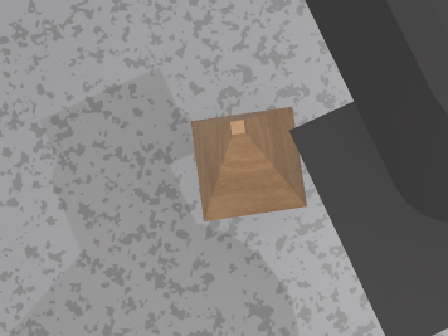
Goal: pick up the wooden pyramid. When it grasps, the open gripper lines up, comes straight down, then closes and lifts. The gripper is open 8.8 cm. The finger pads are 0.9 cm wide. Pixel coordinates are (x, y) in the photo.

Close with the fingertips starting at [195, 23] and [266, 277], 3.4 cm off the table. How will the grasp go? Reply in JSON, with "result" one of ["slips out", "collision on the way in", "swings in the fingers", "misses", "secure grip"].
{"result": "secure grip"}
